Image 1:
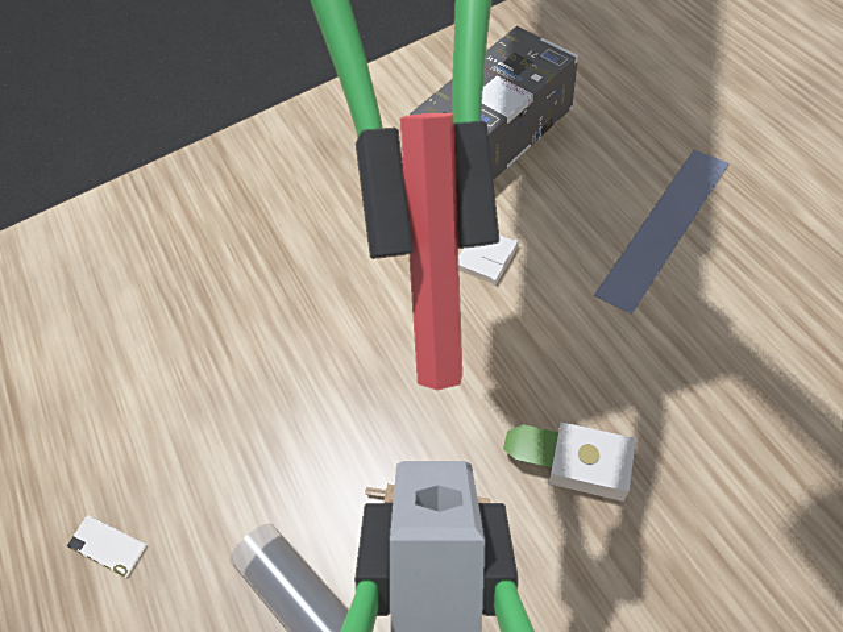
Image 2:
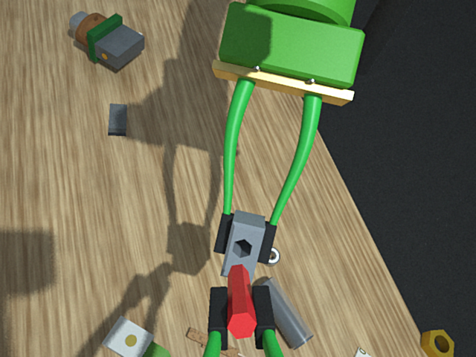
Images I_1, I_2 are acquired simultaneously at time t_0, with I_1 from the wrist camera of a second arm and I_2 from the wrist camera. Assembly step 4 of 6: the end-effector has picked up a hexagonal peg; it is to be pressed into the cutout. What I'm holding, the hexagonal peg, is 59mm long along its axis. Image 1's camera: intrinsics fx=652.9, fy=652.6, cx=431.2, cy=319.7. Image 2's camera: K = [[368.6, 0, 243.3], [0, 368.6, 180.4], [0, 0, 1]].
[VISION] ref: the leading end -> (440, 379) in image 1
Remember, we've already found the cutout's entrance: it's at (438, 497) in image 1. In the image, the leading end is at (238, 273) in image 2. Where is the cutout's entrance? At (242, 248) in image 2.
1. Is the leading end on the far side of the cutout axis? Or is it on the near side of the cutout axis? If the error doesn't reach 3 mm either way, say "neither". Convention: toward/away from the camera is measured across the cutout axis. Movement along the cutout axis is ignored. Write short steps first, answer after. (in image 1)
Image 1: leading end at (440, 379), cutout at (438, 497)
Image 2: leading end at (238, 273), cutout at (242, 248)
Let g be the gap along the axis, d the offset away from image 1's camera, and s the offset to the right in image 1
s ≈ 0.0 mm
In image 1 it looks 27.0 mm out along the axis: 0.88 g + 0.47 d = 27.0
In image 2 it looks 13.6 mm out along the axis: 0.39 g + 0.91 d - 0.11 s = 13.6
Solving: g = 29.4 mm, d = 2.3 mm
=> neither
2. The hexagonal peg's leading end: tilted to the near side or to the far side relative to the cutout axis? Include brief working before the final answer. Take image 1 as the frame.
If it were straight, the hexagonal peg would be seen about 72° from end-on
It's seen about 63° from end-on
Its rear end leans 72 - 63 = 9° to the near side, so its leading end points to the far side
=> far side
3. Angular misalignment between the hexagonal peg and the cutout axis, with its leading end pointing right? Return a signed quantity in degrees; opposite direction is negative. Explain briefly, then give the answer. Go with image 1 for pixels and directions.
Leading end at (440, 379)
50 mm back along its center line: (429, 162)
If it were straight, that would be at (443, 160)
The difference has a component of 13.5 px left
At about 4.71 px/mm, that's 13.5 / 4.71 = 2.9 mm
Its rear end leans asin(2.9 / 50) = 3° that way, so its leading end points right
=> +3
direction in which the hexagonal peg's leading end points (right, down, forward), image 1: [0.05, 0.93, 0.37]
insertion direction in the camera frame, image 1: [-0.01, 0.97, 0.23]
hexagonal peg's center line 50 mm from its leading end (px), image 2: (241, 315)
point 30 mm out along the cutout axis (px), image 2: (239, 270)
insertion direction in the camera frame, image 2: [0.05, -0.22, 0.97]
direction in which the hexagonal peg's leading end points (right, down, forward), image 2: [-0.04, -0.09, 1.00]
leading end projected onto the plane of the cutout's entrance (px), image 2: (241, 251)
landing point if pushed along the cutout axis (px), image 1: (438, 493)
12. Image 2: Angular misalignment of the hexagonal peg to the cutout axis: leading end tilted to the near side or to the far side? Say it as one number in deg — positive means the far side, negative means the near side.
+8
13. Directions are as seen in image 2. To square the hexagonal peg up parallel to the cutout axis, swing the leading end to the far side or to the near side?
near side
